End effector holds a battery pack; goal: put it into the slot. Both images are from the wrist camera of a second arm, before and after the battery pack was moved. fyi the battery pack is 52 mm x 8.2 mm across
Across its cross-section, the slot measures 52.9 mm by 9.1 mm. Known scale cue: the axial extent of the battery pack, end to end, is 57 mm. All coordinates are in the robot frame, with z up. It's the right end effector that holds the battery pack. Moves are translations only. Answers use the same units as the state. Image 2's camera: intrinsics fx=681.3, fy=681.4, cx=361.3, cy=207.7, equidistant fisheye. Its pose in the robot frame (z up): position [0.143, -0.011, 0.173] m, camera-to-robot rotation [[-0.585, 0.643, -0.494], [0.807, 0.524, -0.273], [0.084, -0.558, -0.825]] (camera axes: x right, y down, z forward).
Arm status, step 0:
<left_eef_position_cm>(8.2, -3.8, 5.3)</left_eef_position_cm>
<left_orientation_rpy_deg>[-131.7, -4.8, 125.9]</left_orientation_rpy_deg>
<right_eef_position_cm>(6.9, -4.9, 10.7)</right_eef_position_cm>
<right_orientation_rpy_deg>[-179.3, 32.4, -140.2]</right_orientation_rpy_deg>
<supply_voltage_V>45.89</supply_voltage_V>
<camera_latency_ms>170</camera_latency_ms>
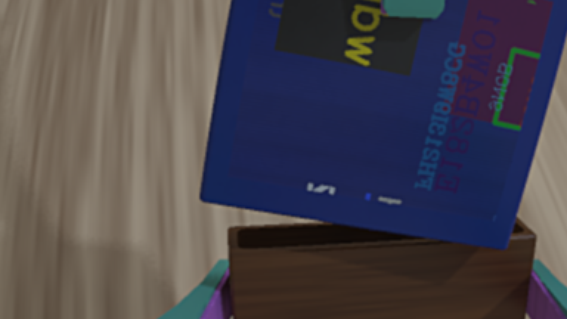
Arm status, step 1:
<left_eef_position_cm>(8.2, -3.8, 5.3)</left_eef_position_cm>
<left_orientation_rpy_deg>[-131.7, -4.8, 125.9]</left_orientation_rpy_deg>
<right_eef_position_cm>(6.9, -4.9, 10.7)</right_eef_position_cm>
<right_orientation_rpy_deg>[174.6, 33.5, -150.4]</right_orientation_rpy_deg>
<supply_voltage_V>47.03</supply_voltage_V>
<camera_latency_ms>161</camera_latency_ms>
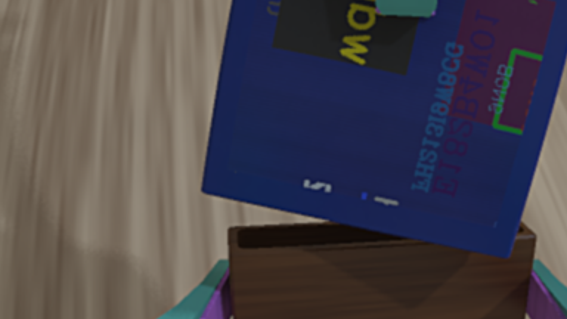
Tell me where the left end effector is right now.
(8.2, -3.8, 5.3)
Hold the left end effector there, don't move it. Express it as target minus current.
(0.0, 0.0, 0.0)
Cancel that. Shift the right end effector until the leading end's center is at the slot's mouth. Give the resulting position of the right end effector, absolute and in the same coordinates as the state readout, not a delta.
(6.2, -4.7, 9.7)
